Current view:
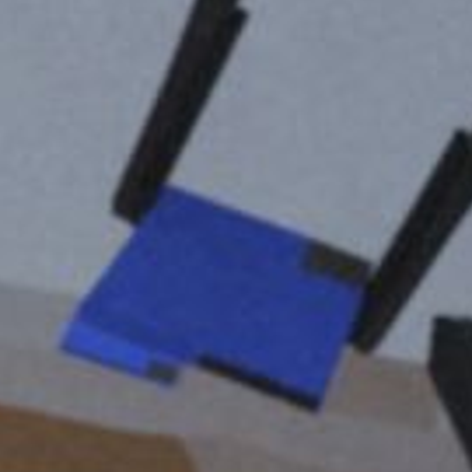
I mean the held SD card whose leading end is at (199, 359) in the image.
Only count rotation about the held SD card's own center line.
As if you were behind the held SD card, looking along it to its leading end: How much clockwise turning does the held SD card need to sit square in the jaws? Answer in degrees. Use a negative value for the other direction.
-9

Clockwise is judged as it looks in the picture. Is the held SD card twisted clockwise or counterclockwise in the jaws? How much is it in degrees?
9° counterclockwise

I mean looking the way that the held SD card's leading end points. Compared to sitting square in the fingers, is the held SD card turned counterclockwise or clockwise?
Clockwise

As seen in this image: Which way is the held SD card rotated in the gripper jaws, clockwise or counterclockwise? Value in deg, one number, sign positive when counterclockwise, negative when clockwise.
9
